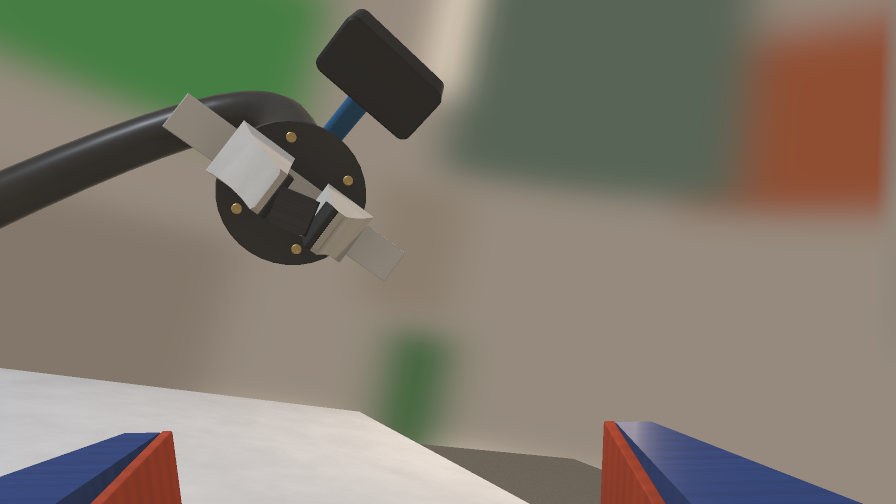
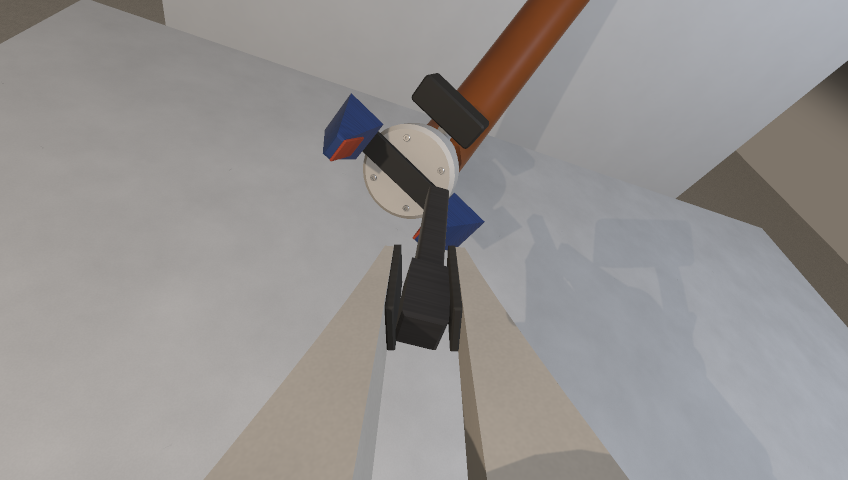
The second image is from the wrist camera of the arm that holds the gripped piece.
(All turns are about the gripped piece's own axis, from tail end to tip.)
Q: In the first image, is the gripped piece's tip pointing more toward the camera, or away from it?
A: Toward
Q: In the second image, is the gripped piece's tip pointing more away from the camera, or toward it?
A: Away
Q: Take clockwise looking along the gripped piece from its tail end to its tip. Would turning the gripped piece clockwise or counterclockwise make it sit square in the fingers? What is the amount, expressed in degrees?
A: 14° counterclockwise
